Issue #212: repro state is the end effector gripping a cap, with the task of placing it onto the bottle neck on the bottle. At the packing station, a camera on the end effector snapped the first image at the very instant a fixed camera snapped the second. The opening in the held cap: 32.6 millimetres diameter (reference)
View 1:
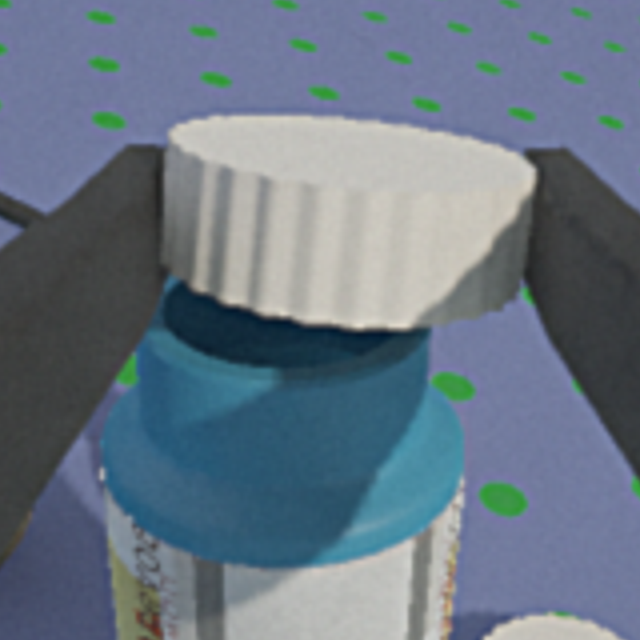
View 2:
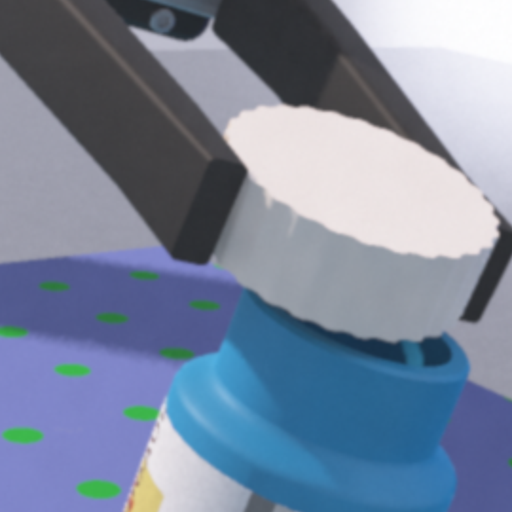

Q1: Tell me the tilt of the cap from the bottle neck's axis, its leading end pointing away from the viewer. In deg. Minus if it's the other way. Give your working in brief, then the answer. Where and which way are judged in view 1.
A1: If it were straight, the cap would be seen about 64° from end-on
It's seen about 74° from end-on
Its tail end leans 74 - 64 = 10° away from the viewer, so its leading end points toward the viewer
Final answer: -10

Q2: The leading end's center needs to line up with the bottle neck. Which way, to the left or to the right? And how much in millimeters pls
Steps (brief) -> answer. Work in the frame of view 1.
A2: Leading end at (340, 266), bottle neck at (283, 307)
Gap along the axis ≈ 6.4 mm
Pushed straight on, it lands at (339, 321)
Its miss has a component of 56.2 px to the right
Scale that way ≈ 9.65 px/mm
Offset = 56.2 / 9.65 = 5.8 mm
Final answer: Left, 5.8 mm

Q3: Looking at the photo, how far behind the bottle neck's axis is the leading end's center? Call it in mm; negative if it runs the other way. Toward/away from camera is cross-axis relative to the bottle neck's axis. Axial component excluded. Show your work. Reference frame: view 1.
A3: View 1: leading end at (340, 266), bottle neck at (283, 307)
View 2: leading end at (330, 257), bottle neck at (360, 319)
Let g be the gap along the axis, d the offset away from view 1's camera, and s the offset to the right in view 1
s ≈ 5.8 mm
In view 1 it looks 4.1 mm out along the axis: 0.88 g + 0.47 d - 0.01 s = 4.1
In view 2 it looks 5.9 mm out along the axis: 0.96 g - 0.24 d - 0.17 s = 5.9
Solving: g = 6.4 mm, d = -3.1 mm
Final answer: -3.1

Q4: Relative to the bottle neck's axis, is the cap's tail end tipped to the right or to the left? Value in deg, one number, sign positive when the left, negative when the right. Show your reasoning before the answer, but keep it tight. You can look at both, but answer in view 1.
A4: Leading end at (340, 266)
10 mm back along its center line: (350, 171)
If it were straight, that would be at (342, 175)
The difference has a component of 9.2 px to the right
At about 10.14 px/mm, that's 9.2 / 10.14 = 0.9 mm
Its tail end leans asin(0.9 / 10) = 5° that way, so its leading end points to the left
Final answer: -5
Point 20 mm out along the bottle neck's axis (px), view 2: (416, 179)
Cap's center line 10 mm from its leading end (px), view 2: (357, 191)
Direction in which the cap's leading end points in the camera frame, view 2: [-0.32, 0.84, 0.44]
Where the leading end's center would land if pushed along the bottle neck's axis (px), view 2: (312, 302)

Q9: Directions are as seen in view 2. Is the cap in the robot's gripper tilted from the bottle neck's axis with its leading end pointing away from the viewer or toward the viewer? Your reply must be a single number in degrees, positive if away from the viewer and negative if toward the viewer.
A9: 11

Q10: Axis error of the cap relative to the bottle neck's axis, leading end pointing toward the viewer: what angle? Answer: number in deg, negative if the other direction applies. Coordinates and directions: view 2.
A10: -11
